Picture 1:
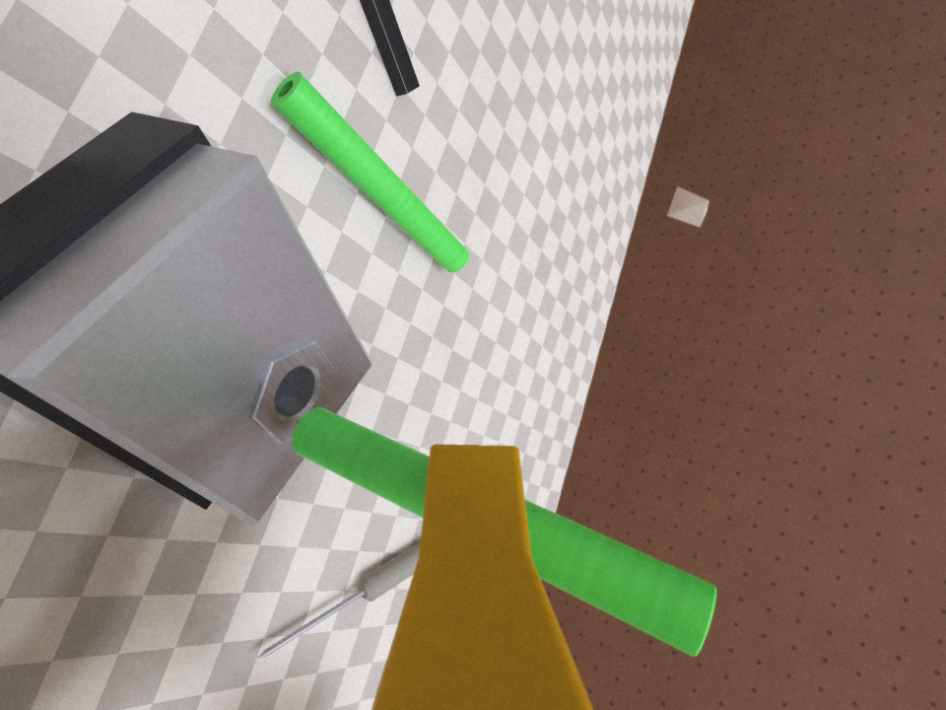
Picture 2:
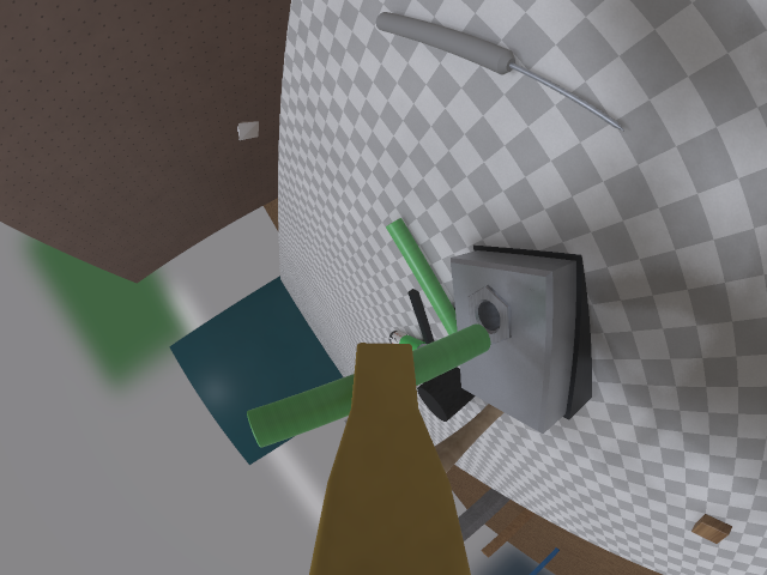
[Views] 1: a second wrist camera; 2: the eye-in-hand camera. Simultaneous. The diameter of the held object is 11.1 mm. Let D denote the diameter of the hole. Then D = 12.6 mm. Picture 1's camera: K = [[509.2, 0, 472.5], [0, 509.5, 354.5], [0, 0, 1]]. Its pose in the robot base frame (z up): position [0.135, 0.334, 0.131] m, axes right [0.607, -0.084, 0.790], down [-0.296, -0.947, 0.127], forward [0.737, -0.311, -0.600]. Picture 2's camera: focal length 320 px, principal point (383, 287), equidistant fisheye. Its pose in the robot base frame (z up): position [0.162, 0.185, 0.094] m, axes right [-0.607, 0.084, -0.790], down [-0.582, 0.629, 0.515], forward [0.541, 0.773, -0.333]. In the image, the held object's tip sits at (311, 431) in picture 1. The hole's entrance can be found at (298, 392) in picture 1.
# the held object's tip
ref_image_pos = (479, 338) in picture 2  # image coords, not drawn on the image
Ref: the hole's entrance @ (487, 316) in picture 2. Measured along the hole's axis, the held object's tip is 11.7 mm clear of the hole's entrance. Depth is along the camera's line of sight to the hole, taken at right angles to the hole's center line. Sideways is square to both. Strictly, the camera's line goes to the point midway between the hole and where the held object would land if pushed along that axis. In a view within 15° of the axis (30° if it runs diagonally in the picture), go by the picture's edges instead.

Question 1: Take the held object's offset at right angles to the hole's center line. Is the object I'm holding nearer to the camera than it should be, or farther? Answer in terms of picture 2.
It's nearer than it should be.
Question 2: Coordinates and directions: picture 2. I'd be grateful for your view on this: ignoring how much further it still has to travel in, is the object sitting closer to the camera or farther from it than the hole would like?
closer
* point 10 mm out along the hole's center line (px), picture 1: (330, 407)
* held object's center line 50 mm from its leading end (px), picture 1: (519, 531)
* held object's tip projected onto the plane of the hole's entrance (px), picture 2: (501, 327)
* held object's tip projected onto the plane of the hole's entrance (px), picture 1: (273, 412)
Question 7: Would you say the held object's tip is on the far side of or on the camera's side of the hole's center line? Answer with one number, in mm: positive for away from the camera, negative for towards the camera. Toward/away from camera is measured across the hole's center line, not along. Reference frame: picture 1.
-4.5
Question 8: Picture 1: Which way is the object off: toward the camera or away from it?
Toward the camera, 4.5 mm.
